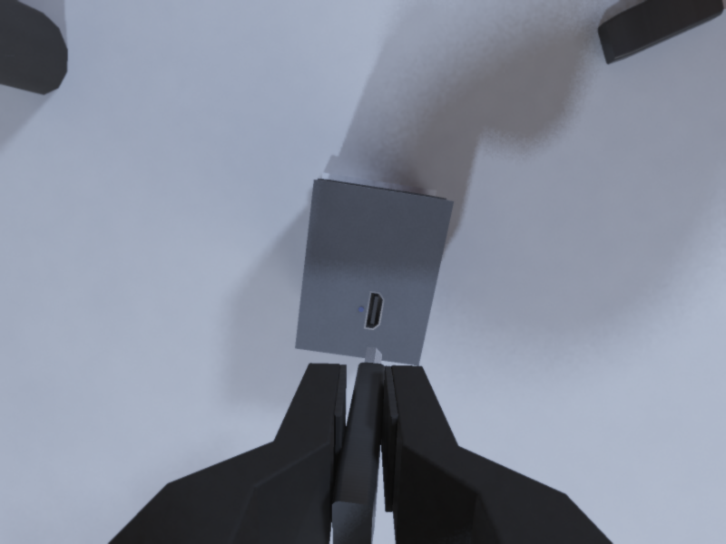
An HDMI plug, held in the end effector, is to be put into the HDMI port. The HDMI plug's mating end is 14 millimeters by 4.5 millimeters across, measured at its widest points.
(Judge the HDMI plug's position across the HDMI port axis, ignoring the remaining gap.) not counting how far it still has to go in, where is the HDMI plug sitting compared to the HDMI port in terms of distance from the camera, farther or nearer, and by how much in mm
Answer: farther, 6.1 mm
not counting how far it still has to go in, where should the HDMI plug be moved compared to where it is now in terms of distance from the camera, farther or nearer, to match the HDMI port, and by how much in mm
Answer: nearer, 6.1 mm
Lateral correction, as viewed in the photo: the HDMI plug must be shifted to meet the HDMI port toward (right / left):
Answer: Right
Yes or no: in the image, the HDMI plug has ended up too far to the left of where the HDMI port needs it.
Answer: Yes
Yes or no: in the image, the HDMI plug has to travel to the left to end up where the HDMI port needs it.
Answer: No
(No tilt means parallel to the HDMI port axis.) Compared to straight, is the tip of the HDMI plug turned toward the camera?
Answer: Yes
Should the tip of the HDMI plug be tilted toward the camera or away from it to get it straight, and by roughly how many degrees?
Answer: Away from the camera, 6°
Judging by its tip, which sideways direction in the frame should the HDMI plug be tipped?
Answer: Left
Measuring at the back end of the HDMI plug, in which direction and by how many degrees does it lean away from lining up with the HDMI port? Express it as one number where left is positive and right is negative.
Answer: +6°
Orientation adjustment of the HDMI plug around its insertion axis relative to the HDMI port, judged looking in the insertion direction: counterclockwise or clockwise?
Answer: clockwise
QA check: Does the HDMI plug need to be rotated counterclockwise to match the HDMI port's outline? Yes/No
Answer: No
